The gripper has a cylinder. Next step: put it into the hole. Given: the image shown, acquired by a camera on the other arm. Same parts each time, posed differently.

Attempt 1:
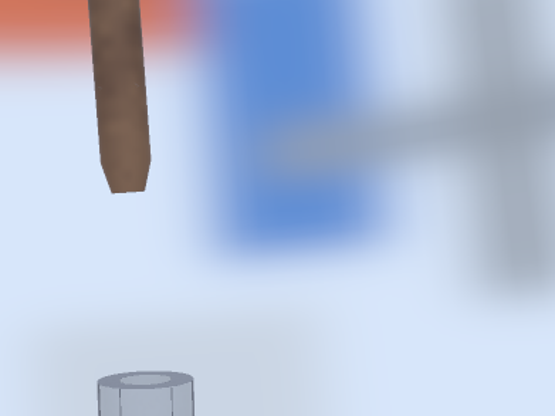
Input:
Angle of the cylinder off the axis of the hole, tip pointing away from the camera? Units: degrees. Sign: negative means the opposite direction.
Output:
2
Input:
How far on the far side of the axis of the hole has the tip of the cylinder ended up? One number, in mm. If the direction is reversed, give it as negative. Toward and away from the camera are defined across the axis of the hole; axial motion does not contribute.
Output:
0.0

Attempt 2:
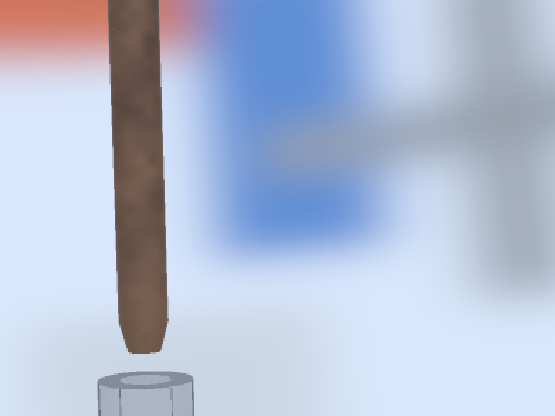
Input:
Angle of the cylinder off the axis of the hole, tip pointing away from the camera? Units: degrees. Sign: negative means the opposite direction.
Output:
0
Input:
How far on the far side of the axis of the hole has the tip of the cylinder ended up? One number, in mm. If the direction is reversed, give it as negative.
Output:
0.0

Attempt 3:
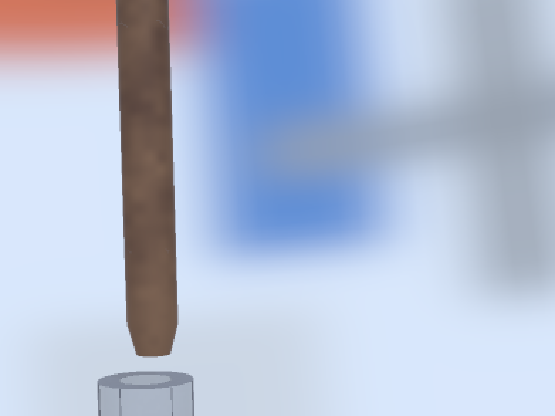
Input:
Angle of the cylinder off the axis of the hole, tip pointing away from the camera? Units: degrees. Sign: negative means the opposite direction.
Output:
0
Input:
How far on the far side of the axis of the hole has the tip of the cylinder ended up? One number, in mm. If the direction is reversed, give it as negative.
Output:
-3.3
